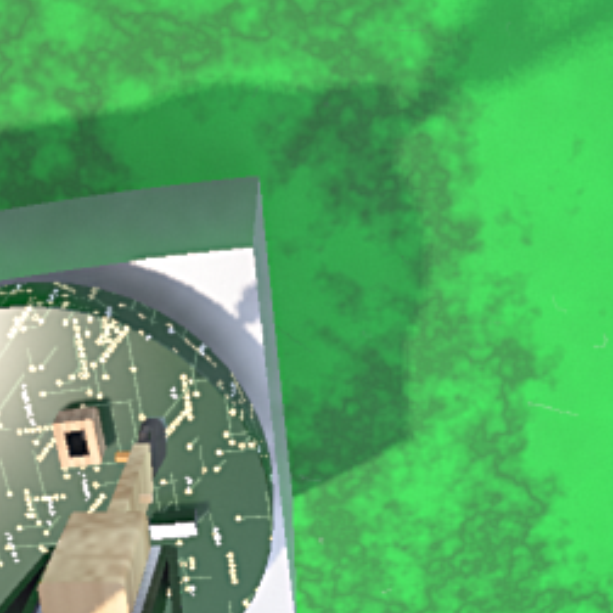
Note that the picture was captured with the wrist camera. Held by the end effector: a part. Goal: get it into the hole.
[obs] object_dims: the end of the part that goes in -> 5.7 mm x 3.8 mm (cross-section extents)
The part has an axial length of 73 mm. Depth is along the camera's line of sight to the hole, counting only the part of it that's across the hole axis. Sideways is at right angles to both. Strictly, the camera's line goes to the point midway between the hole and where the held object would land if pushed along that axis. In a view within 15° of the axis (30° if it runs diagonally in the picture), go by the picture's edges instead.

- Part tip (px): [157, 429]
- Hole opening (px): [76, 444]
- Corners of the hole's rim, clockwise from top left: [64, 432], [83, 430], [89, 455], [70, 457]
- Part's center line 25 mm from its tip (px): [138, 481]
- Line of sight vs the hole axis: 30 degrees
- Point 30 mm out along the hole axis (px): [51, 513]
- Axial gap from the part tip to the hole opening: 11.3 mm
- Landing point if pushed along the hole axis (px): [162, 406]

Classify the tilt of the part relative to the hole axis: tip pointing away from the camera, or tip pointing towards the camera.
Away

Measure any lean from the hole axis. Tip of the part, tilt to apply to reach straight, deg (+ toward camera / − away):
3°

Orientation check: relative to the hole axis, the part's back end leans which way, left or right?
Left

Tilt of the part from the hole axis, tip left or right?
Right

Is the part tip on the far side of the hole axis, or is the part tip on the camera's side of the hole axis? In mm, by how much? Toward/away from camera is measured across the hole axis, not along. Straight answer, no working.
15.4 mm to the camera's side

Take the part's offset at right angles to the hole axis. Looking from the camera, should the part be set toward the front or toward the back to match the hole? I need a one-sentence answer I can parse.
It should be set toward the back.

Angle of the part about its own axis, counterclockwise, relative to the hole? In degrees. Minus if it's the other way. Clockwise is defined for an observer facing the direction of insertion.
-5

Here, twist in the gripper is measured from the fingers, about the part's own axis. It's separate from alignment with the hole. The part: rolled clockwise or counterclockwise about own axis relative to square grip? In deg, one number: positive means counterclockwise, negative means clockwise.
0
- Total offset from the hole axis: 22.3 mm
